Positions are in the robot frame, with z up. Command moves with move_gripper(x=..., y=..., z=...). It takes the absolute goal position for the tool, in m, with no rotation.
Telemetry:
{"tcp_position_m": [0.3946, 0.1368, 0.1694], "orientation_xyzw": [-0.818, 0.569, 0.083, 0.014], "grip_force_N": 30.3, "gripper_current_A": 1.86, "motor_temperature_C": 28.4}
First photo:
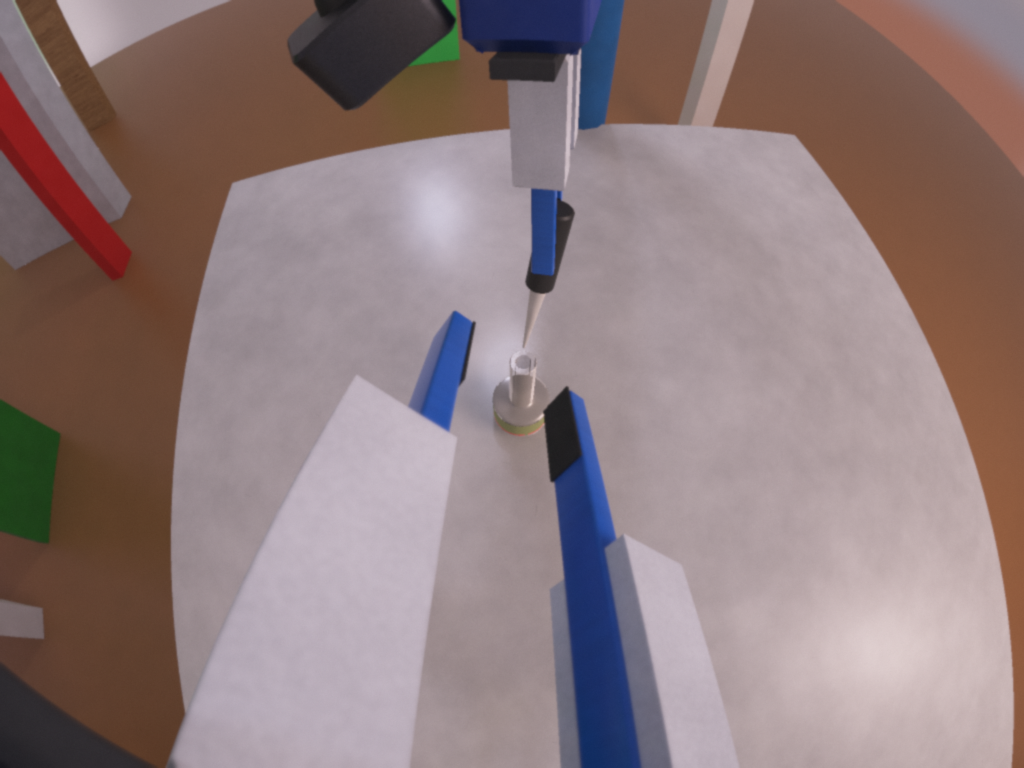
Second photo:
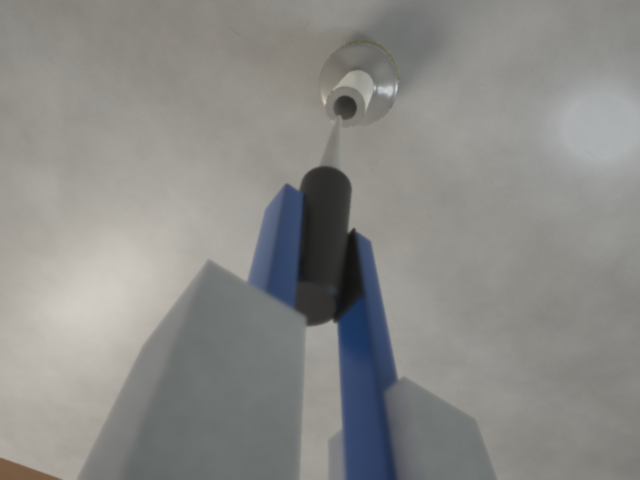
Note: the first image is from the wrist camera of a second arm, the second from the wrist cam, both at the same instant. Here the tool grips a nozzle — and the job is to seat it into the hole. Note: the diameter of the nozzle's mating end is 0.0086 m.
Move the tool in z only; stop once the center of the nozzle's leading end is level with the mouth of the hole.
move_gripper(x=0.3946, y=0.1368, z=0.1511)
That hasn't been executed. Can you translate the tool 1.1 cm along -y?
move_gripper(x=0.3946, y=0.1258, z=0.1694)
